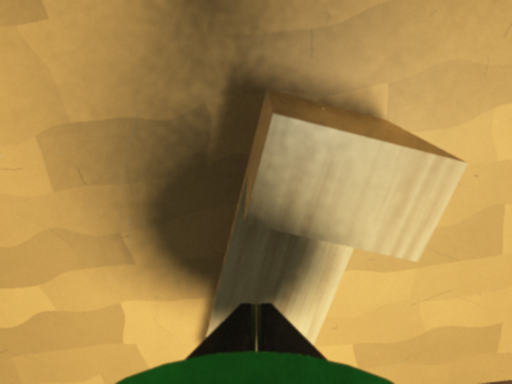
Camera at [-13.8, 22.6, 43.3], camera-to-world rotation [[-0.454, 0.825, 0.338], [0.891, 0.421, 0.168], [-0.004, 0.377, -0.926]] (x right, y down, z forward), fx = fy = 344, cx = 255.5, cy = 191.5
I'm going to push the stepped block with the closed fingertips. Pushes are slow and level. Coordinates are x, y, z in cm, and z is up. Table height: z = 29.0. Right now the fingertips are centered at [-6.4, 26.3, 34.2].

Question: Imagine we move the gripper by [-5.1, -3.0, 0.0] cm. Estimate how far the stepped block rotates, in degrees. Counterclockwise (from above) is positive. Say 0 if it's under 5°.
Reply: -8

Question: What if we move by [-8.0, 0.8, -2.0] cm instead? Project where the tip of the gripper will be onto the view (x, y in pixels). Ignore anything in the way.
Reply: [395, 104]

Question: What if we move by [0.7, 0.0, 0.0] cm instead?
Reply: [246, 333]

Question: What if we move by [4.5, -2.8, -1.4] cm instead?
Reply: [143, 347]

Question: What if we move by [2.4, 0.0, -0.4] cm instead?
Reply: [227, 355]

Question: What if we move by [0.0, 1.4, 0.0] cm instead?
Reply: [291, 333]

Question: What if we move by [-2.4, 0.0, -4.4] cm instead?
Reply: [281, 206]
